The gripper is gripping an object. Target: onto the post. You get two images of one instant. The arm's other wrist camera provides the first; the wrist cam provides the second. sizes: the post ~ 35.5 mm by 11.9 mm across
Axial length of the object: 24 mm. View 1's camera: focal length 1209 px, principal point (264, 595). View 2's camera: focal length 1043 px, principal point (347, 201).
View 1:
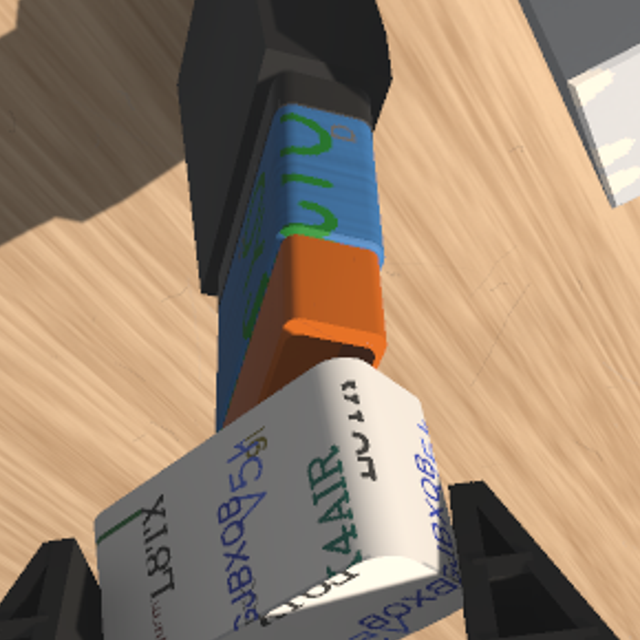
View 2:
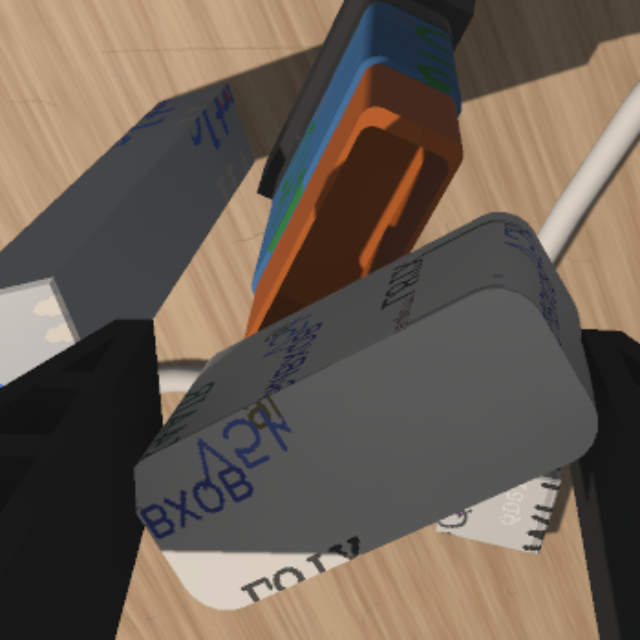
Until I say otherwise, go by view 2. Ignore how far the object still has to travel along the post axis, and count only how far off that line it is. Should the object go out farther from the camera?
No

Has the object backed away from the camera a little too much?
Yes

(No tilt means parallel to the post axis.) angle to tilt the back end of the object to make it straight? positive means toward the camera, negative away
-10°

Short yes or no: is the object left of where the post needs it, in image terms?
No

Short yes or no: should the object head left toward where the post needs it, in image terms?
Yes

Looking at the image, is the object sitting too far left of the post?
No

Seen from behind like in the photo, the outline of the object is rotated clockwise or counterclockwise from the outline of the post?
clockwise

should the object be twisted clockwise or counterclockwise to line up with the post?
counterclockwise

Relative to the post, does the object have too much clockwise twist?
Yes.

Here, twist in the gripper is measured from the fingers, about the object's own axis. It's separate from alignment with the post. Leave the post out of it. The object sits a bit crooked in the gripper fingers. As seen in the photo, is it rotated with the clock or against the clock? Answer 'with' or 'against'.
against

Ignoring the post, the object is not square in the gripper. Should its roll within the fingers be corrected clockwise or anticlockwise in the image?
Clockwise

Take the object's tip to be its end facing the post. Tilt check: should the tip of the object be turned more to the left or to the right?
left

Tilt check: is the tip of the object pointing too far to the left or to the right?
right

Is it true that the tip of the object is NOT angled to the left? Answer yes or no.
yes
